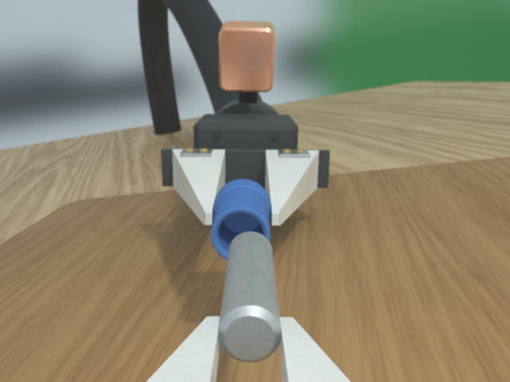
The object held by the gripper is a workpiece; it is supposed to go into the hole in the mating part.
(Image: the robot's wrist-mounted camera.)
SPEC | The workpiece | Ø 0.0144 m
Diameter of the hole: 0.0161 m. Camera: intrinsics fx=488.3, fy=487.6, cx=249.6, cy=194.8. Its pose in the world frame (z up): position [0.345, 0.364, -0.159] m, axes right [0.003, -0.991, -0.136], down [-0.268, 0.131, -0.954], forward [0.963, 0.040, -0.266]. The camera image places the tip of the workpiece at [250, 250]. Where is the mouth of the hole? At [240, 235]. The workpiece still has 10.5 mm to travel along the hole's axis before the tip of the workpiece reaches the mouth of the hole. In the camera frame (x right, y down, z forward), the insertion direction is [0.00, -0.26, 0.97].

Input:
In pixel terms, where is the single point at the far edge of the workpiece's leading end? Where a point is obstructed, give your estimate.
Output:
[249, 266]
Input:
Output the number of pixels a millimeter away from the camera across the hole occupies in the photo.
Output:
2.7
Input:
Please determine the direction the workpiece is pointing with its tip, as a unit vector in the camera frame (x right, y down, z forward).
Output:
[0.00, -0.25, 0.97]
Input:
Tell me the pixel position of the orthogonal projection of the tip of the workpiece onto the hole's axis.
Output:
[239, 246]
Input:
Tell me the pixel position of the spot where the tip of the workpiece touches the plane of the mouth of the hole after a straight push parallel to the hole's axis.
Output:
[250, 239]
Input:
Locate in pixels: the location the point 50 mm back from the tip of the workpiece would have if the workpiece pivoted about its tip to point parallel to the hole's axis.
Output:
[249, 329]
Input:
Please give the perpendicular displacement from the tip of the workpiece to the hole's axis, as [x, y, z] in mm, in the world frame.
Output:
[0.0, 3.3, 1.8]
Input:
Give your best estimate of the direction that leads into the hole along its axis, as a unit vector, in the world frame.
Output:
[1.00, 0.00, -0.01]
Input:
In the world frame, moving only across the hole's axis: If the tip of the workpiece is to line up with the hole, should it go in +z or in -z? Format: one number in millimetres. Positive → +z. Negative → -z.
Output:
+2
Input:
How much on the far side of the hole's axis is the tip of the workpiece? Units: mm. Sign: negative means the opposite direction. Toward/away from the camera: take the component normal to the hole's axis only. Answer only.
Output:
+1
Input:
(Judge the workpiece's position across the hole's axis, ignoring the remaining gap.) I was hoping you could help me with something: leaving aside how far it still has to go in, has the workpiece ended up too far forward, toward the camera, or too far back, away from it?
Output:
back
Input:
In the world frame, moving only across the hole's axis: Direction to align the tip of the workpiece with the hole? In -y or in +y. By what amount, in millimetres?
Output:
+y, 3 mm
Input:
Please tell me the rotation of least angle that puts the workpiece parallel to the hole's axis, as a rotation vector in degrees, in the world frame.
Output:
[0, 0, 0]
